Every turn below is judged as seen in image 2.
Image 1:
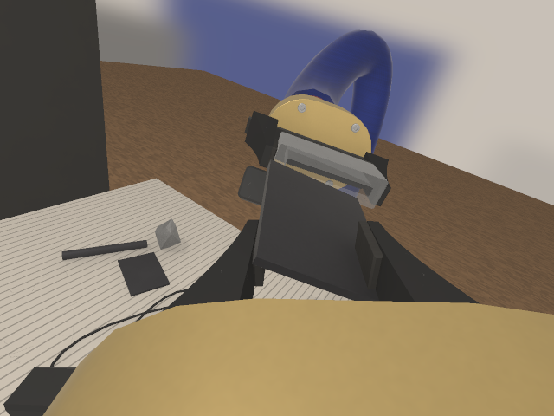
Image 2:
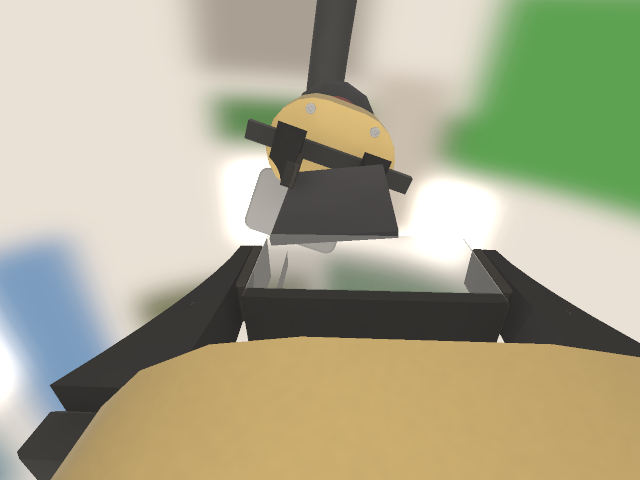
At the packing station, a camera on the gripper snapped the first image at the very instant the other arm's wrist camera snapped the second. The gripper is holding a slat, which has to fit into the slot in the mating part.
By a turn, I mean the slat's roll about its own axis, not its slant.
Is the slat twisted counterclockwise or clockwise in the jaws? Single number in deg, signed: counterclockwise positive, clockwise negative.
25
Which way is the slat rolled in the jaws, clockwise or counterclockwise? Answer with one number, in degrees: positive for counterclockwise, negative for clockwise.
25
